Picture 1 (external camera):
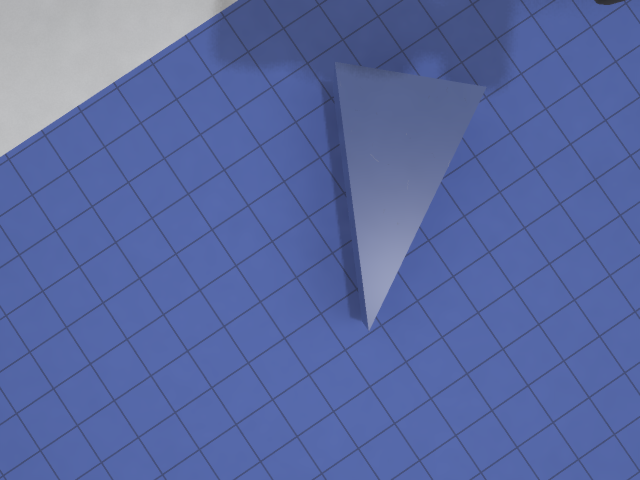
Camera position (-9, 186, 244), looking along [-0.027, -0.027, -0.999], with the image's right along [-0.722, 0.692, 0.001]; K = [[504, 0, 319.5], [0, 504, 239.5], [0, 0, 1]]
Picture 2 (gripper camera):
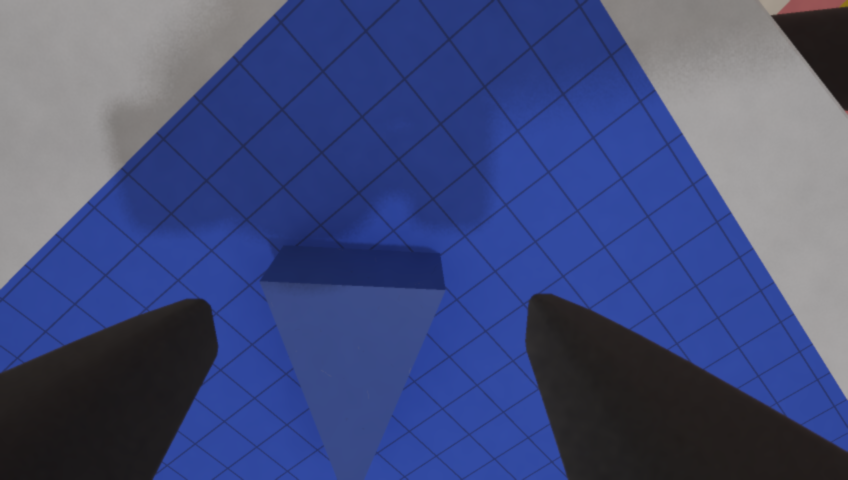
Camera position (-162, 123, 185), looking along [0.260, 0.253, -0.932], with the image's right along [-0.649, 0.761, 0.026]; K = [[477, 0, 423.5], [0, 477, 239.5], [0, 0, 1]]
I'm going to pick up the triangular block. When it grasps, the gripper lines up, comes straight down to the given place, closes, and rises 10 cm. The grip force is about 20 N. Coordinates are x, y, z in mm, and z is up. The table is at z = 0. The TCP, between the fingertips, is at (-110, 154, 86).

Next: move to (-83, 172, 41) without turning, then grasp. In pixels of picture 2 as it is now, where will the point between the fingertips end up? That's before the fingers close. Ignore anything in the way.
(374, 335)

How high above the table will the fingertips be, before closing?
41 mm

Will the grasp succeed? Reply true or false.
false

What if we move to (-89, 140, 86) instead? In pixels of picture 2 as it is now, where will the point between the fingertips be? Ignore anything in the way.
(272, 348)

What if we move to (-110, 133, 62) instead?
(317, 234)

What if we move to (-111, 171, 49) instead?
(423, 288)

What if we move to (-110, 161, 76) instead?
(394, 317)

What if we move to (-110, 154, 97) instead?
(368, 351)

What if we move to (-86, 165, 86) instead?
(346, 409)
